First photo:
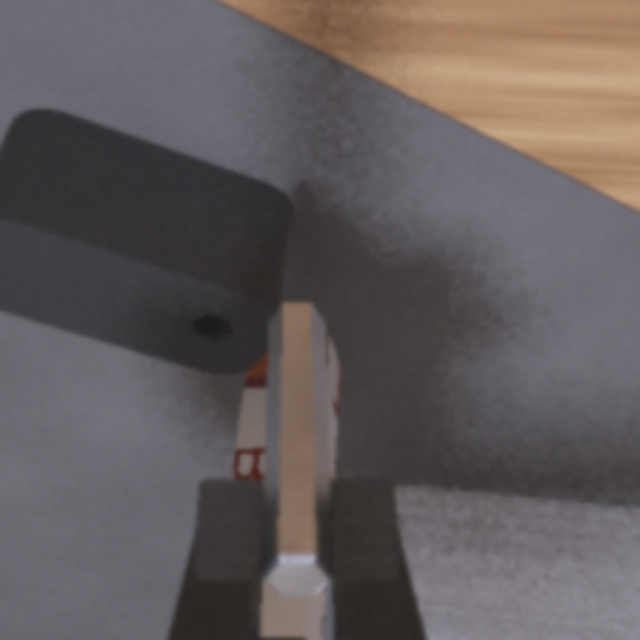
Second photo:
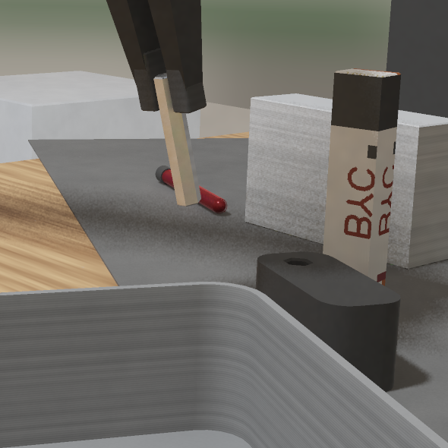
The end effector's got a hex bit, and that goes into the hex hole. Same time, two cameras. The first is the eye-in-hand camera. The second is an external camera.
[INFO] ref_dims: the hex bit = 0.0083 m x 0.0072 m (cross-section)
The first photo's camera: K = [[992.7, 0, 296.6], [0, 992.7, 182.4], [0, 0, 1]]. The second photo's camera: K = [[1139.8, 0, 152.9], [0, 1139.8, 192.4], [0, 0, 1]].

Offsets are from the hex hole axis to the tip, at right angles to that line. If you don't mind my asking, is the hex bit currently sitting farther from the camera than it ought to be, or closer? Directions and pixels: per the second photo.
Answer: closer

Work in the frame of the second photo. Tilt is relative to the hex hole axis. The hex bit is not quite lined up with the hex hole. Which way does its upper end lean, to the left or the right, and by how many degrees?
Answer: To the left, 12°

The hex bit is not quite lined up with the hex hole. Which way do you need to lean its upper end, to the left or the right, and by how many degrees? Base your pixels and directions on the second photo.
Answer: To the right, 12°

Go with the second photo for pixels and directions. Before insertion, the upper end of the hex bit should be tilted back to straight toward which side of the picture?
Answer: Right

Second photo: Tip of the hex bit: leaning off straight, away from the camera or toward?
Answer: Away

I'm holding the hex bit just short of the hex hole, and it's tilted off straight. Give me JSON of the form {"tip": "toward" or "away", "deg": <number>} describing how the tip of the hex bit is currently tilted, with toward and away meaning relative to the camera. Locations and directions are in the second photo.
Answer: {"tip": "away", "deg": 5}

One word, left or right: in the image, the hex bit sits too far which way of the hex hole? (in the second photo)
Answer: left

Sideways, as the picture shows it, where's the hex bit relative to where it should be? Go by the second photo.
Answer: Too far left
